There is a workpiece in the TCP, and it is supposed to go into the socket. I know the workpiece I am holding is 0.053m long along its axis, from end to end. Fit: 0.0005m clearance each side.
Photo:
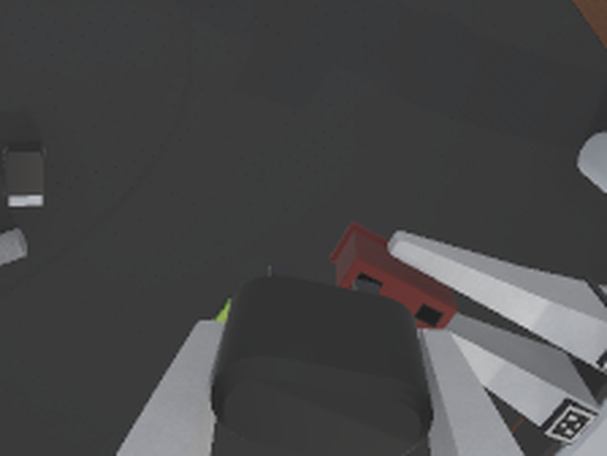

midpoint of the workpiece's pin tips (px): (323, 278)
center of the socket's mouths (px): (398, 300)
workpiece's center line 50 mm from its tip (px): (323, 412)
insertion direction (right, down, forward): [-0.01, -0.44, 0.90]
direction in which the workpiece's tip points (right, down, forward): [-0.02, -0.51, 0.86]
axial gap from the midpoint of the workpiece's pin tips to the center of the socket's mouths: 20 mm
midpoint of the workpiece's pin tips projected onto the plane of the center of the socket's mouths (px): (324, 245)
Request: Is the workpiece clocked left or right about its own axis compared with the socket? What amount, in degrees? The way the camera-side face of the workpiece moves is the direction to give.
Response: left, 15°
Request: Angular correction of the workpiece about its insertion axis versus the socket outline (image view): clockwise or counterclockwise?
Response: clockwise
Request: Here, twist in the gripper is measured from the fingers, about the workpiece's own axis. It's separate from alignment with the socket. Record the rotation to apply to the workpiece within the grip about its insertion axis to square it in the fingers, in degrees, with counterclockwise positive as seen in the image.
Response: +11°
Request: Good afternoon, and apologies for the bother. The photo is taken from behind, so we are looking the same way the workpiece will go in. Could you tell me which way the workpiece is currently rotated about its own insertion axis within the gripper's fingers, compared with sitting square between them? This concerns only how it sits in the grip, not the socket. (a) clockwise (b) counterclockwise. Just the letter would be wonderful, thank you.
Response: a
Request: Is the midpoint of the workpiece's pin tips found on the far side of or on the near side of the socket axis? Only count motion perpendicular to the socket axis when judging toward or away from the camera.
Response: near side
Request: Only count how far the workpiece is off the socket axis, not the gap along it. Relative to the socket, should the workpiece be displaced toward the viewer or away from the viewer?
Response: Away from the viewer
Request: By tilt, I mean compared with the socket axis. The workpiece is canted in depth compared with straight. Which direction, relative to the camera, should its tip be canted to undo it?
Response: Away from the camera
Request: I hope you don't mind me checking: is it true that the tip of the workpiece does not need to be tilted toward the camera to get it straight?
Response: Yes
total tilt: 4°
